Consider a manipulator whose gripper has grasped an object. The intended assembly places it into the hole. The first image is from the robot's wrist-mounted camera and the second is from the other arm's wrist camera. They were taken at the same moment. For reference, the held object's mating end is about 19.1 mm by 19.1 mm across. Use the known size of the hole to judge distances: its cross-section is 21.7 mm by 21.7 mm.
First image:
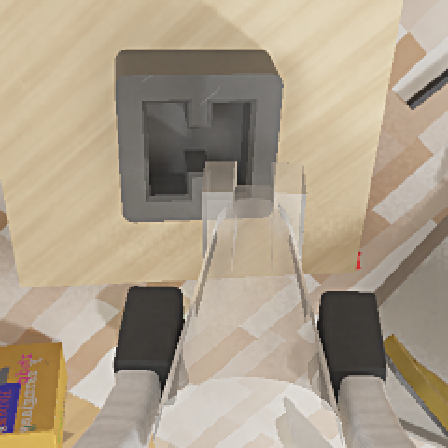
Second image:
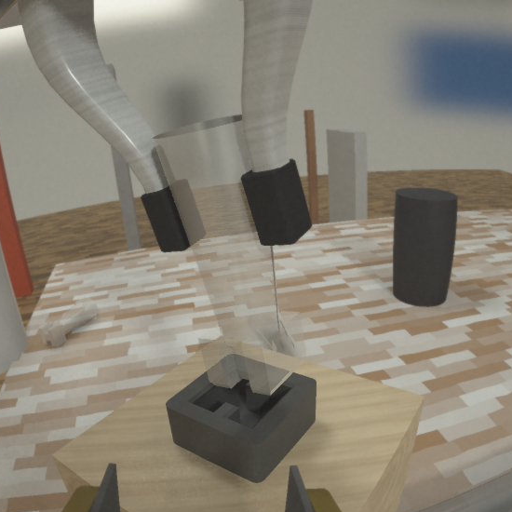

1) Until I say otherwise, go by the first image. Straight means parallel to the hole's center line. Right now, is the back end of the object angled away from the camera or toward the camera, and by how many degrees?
Toward the camera, 3.2 degrees

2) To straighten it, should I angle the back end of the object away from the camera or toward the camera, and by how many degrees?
Away from the camera, 3.2 degrees

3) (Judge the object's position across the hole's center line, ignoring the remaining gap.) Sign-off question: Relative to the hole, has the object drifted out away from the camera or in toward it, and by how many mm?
Out away from the camera, 6.9 mm

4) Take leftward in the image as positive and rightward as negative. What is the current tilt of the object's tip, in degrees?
-9.1°

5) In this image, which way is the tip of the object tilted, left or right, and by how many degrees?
Right, 9.1 degrees

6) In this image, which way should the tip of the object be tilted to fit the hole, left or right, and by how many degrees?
Left, 9.1 degrees

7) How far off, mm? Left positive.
-8.6 mm

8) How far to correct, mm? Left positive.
8.6 mm
